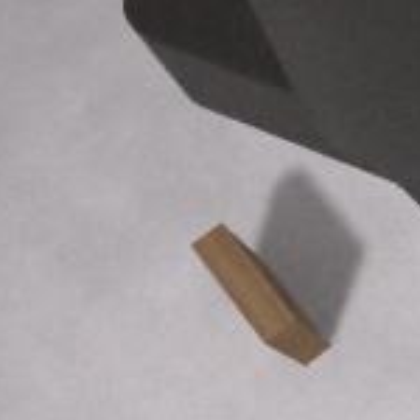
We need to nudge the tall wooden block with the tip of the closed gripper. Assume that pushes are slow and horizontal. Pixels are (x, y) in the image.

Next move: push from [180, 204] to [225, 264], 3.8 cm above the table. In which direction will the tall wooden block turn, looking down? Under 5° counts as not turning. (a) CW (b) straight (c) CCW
b
